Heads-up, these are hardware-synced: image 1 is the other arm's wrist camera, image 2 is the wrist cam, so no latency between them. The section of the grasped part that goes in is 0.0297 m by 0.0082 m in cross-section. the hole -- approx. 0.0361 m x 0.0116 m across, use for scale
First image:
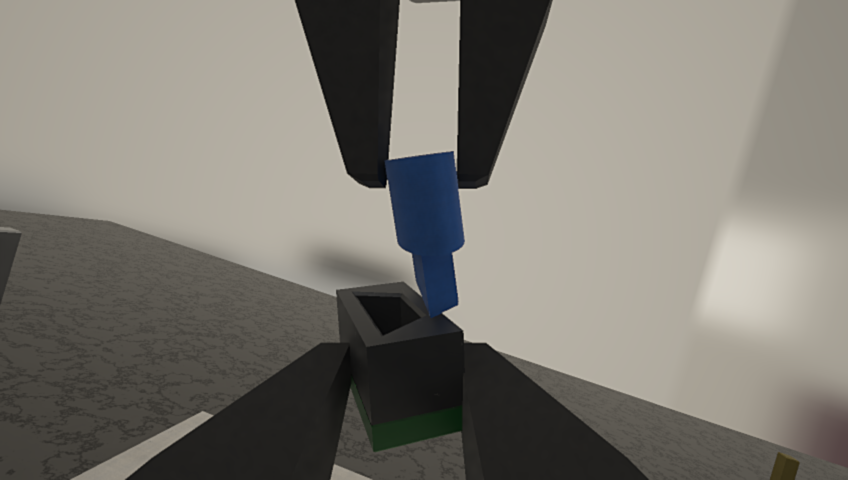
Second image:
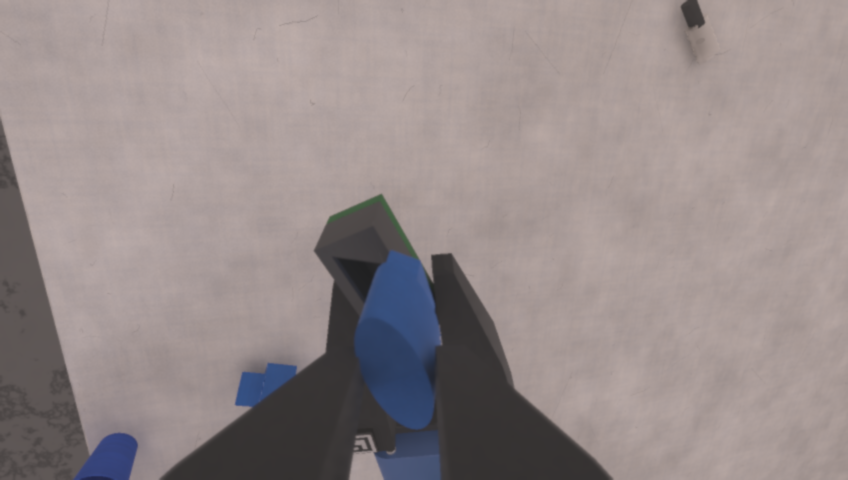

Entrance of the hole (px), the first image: (389, 306)
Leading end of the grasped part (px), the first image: (437, 297)
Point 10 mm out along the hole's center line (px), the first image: (387, 269)
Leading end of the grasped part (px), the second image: (416, 284)
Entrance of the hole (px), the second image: (379, 294)
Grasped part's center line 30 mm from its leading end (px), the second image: (400, 355)
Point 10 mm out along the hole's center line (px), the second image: (375, 314)
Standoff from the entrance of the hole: 1 mm
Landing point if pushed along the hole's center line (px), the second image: (416, 282)
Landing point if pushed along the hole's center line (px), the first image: (437, 300)

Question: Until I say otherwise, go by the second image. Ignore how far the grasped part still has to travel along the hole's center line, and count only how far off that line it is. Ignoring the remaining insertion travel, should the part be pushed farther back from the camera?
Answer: Yes.

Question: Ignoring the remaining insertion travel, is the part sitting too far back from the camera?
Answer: No.

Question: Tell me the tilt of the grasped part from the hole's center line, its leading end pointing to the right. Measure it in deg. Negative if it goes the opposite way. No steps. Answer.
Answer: +4.8

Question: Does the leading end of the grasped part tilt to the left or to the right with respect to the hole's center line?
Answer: Right

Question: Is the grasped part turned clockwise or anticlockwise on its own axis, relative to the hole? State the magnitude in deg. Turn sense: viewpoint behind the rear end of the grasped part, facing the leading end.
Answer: Clockwise, 11.3°

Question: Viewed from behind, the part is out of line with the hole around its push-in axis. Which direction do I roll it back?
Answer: Counterclockwise

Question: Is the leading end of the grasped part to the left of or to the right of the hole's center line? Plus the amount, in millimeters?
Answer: Right, 11 mm

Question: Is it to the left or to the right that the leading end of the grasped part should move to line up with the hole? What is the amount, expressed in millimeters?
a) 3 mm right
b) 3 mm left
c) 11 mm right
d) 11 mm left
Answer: d

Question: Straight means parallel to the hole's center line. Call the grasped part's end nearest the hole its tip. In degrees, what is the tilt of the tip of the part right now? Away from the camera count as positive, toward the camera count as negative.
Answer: -3.7°

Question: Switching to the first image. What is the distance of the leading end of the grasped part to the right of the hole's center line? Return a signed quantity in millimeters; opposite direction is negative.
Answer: +13

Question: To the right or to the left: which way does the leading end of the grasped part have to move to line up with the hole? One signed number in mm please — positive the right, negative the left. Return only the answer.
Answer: -13
